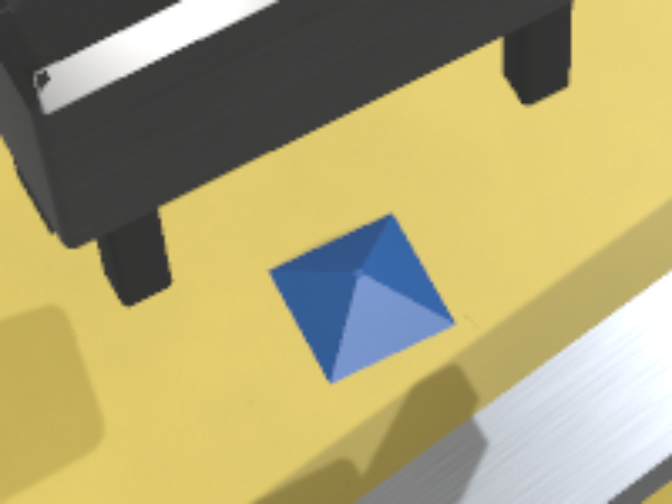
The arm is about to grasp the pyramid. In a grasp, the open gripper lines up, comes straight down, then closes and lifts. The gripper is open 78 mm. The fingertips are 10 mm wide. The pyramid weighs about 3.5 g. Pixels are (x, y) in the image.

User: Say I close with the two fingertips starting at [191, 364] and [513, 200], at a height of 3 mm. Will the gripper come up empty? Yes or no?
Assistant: Yes
